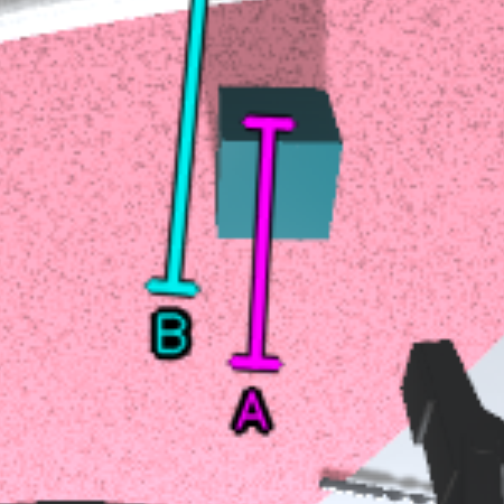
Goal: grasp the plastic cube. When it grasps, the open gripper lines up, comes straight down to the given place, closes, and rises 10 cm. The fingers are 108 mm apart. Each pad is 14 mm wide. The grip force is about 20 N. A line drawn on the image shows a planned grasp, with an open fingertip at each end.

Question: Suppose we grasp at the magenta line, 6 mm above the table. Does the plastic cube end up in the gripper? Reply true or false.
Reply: false
